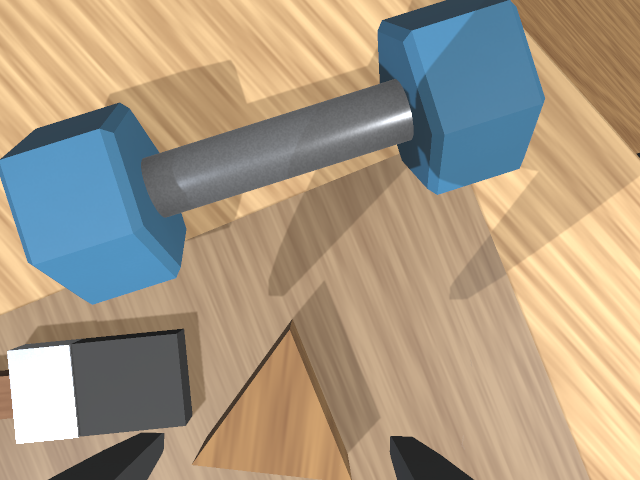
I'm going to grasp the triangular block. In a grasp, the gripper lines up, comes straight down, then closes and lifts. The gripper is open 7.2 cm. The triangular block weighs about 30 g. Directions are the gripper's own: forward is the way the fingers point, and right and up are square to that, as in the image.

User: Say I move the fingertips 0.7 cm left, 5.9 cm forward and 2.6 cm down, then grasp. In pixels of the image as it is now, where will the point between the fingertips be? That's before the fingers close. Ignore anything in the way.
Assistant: (270, 445)

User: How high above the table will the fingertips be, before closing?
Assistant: 0.5 cm

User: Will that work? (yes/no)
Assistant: yes
